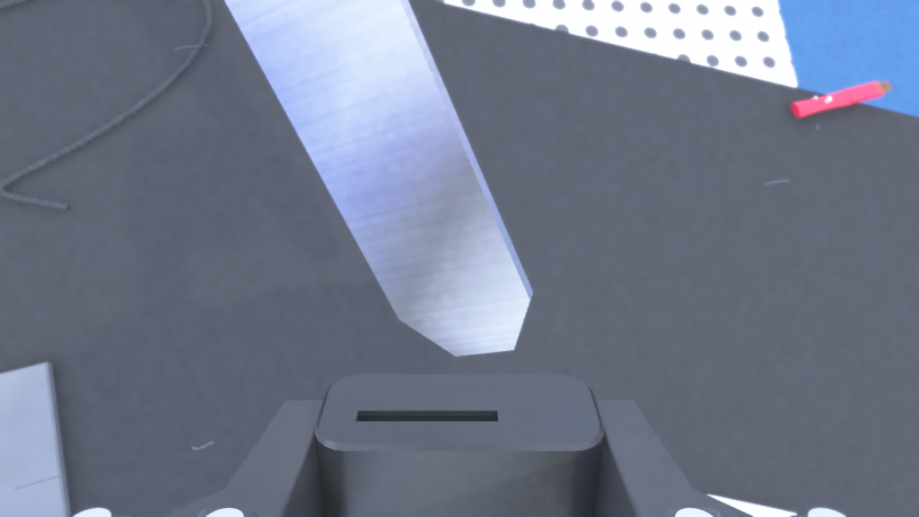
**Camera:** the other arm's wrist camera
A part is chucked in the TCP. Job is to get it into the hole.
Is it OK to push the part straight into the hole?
No. Tilt the part's back end 23 degrees right, pivoting on its tip. Roll it 21 degrees counterclockwise, as seen from its back end. Shift the part 8.4 mm left and 1.2 mm farther from the camera. Then slide it straight in.

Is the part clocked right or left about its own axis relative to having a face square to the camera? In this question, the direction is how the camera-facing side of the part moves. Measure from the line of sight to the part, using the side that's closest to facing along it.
Left
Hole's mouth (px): (427, 415)
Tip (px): (484, 351)
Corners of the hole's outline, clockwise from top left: (358, 410), (497, 410), (498, 421), (355, 421)
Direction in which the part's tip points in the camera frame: [0.39, 0.82, 0.42]
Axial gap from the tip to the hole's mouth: 12.3 mm
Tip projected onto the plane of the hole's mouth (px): (483, 421)
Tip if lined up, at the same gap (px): (425, 346)
